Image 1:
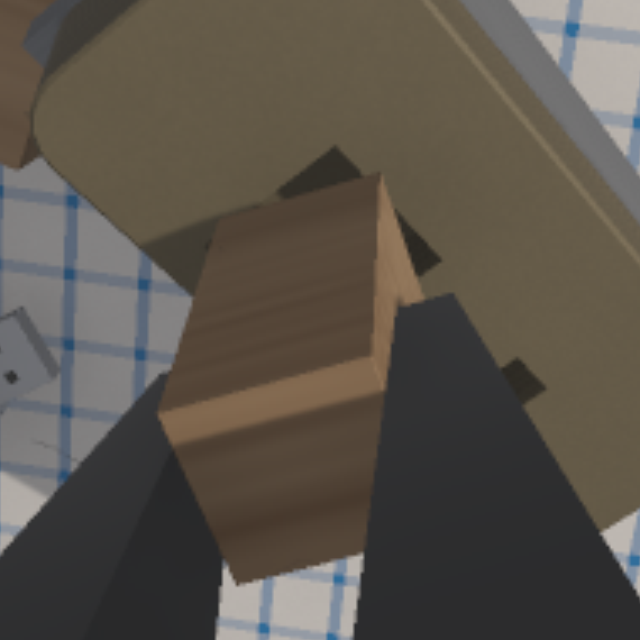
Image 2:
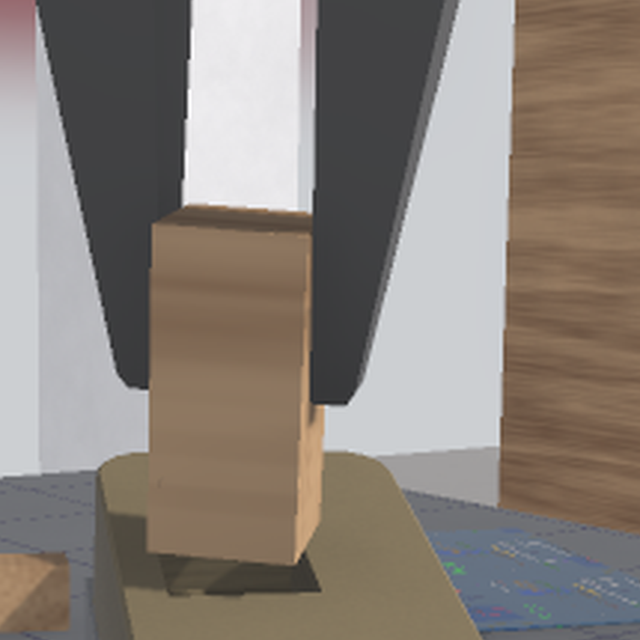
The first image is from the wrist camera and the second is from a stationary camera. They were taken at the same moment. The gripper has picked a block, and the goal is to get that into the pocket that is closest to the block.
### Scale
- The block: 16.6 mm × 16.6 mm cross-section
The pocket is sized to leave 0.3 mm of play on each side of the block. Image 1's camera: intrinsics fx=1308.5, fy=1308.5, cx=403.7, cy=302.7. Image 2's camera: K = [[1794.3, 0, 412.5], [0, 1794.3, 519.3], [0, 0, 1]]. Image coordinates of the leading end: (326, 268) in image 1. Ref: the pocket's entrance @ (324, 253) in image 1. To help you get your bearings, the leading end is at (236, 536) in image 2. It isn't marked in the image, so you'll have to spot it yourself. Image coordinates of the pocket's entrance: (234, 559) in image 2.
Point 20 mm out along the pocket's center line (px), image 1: (333, 368)
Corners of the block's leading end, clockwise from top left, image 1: (219, 218), (380, 171), (430, 317), (276, 359)
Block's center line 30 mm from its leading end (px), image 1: (306, 431)
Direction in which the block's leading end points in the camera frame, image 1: [0.00, -0.45, 0.89]
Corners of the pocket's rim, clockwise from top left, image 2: (151, 527), (294, 524), (322, 592), (168, 596)
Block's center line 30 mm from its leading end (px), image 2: (244, 276)
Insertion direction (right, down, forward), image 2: [-0.10, 0.90, 0.43]
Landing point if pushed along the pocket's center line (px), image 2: (235, 559)
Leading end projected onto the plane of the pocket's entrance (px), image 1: (325, 253)
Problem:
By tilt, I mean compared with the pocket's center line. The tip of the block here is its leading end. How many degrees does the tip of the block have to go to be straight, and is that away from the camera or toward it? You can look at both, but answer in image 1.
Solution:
6°, toward the camera
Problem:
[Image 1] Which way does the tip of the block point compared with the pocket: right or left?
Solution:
Right
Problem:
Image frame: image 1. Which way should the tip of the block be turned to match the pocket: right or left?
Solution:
Left
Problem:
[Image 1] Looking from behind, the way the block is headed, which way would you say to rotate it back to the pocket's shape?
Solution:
Counterclockwise.
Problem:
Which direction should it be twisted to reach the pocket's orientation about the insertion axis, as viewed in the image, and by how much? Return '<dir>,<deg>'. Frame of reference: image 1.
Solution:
counterclockwise,21
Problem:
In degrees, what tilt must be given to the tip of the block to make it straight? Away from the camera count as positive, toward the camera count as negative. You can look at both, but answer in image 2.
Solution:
+8°
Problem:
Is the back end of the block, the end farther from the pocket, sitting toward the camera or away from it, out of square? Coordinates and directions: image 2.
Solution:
Away from it
